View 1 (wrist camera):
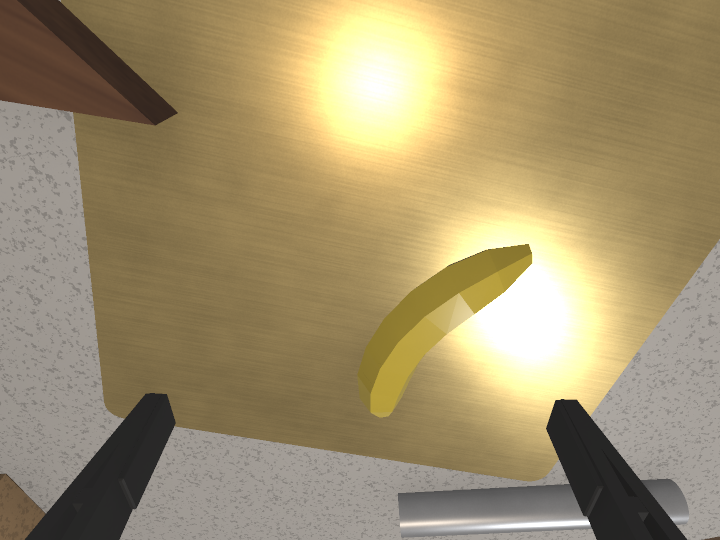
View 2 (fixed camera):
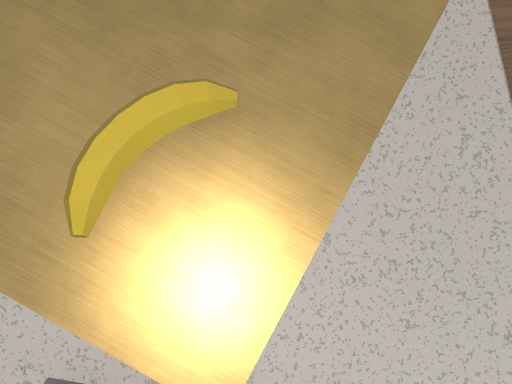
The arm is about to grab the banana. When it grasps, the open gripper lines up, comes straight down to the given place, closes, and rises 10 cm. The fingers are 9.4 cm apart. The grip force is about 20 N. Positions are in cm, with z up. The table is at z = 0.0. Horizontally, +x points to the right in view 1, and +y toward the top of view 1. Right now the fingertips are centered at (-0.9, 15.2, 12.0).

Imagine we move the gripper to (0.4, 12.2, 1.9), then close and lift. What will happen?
A finger hits the banana on the way in.
